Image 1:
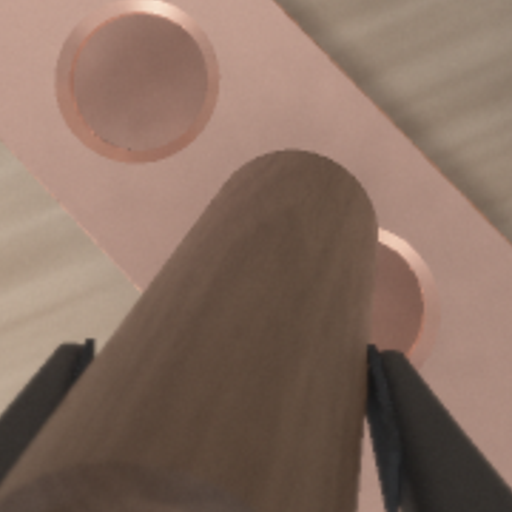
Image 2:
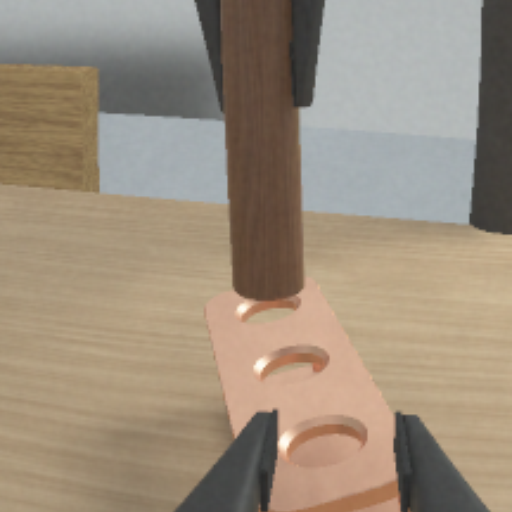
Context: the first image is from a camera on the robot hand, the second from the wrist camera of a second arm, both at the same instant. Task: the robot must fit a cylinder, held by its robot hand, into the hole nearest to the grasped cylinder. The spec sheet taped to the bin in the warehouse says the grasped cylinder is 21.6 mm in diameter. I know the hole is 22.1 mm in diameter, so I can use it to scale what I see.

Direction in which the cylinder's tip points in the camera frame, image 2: [0.02, 0.97, 0.22]
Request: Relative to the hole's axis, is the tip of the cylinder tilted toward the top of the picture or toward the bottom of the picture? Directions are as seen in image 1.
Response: Up
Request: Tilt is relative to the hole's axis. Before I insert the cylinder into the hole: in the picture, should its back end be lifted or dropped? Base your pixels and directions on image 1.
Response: Lifted
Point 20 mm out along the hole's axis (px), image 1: [361, 327]
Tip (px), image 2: [269, 290]
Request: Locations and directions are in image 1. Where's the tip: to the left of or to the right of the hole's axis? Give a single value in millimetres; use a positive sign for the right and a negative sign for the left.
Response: -9.3
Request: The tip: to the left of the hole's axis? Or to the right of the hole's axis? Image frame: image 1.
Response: Left
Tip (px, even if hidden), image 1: [293, 232]
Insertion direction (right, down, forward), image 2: [0.18, 0.93, 0.31]
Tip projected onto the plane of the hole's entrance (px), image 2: [292, 389]
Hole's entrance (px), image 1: [354, 310]
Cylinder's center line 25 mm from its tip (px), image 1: [275, 282]
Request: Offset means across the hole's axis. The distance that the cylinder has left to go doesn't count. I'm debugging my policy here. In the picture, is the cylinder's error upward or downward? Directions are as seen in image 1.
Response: Upward
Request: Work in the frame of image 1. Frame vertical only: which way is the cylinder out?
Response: Toward the top
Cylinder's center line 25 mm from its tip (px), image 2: [265, 209]
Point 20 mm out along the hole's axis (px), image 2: [278, 311]
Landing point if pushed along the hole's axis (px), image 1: [293, 219]
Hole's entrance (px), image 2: [291, 364]
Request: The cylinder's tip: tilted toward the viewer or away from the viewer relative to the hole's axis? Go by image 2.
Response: Toward
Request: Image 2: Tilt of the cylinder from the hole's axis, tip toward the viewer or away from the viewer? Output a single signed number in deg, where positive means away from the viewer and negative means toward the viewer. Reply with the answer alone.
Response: -4
